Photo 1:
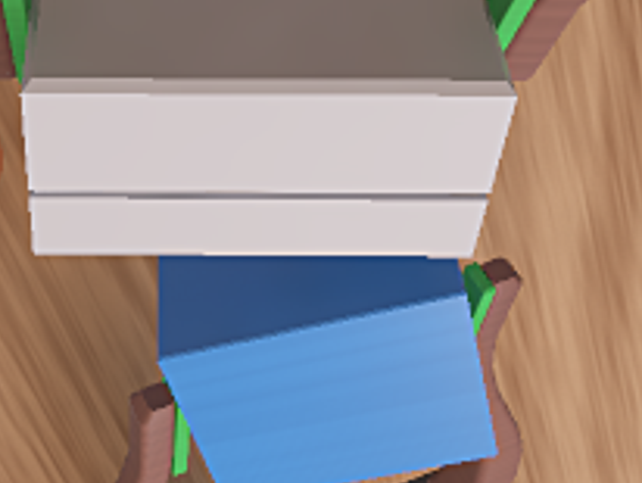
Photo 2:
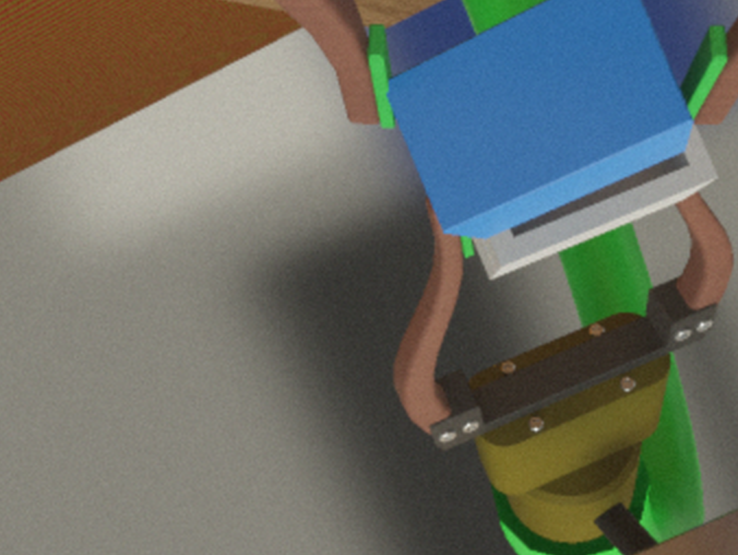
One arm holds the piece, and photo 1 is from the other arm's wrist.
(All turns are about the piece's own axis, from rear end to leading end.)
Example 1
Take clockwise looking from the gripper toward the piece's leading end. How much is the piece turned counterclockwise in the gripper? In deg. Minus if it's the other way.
23

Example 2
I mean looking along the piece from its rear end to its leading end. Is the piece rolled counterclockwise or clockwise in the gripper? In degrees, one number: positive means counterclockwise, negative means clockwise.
23

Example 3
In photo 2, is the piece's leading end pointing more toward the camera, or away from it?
away

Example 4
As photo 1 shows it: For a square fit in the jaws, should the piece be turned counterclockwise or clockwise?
counterclockwise

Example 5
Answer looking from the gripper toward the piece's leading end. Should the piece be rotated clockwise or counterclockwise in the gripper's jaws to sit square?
clockwise
